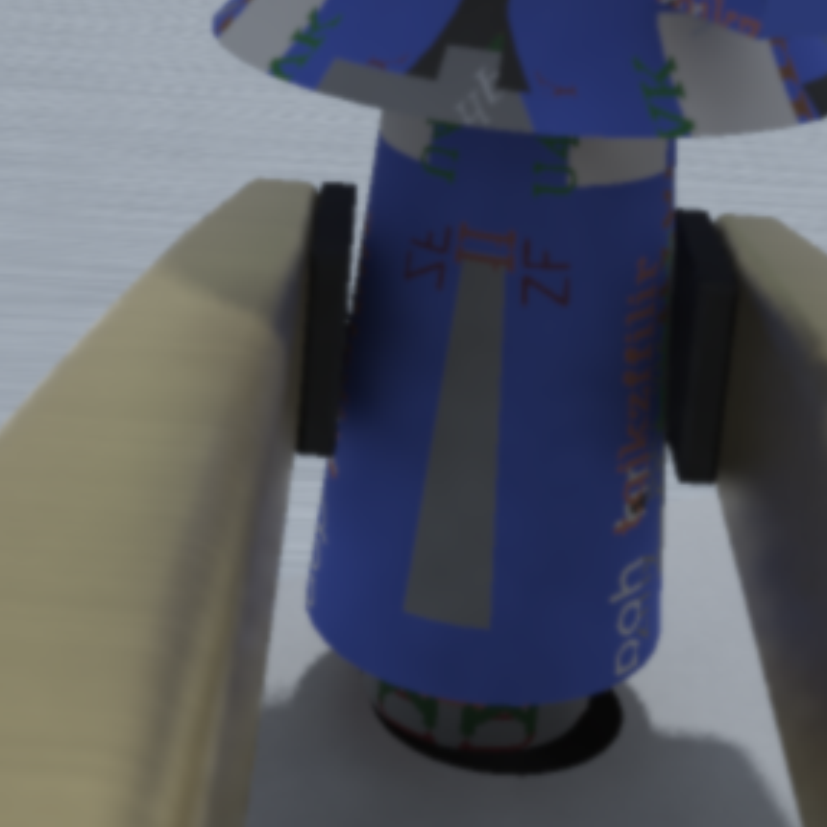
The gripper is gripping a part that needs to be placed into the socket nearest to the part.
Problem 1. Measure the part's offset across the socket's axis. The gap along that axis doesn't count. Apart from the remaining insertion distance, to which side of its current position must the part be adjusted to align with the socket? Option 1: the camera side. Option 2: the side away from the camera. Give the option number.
1

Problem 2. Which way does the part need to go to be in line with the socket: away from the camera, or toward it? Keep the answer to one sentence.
It needs to go toward the camera.

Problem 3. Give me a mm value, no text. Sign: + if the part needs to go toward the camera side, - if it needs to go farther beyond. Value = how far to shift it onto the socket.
1

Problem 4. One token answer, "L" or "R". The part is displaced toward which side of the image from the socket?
L

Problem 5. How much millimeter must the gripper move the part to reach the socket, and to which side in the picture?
1 mm to the right

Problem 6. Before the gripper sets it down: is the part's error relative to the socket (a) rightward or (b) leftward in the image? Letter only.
b
